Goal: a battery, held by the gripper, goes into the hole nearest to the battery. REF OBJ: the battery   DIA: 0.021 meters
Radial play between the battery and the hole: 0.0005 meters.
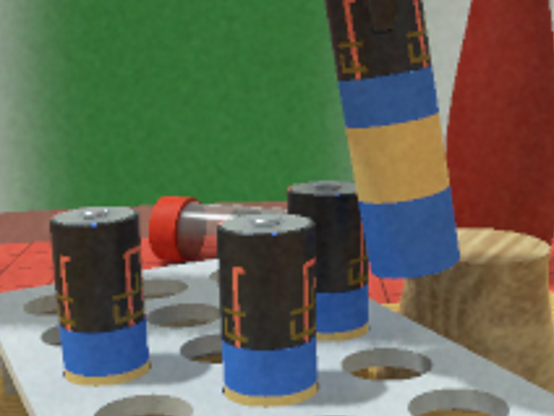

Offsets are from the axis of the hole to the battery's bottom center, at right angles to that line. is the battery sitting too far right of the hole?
yes

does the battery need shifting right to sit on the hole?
no

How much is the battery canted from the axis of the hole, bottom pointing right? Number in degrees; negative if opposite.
10.0

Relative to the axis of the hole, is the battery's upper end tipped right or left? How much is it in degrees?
Left, 10.0°
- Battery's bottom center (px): [415, 265]
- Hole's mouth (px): [386, 363]
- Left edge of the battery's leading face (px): [371, 271]
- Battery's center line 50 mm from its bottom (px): [381, 50]
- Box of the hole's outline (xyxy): [341, 348, 432, 380]
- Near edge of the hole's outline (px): [385, 381]
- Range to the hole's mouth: 22.3 cm
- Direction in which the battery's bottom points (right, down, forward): [0.14, 0.91, 0.39]
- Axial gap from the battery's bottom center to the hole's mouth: 24.2 mm
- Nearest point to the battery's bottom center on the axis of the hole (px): [387, 265]
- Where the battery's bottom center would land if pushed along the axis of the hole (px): [413, 362]
